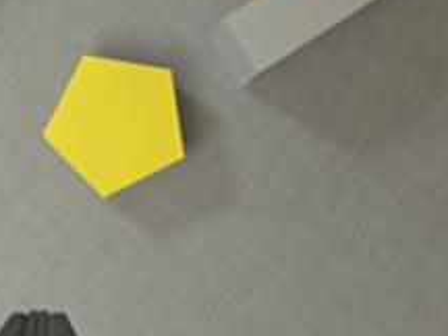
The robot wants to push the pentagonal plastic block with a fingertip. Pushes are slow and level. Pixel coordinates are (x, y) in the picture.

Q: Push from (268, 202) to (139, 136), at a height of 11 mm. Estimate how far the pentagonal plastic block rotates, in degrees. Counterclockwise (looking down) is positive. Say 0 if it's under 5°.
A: 0
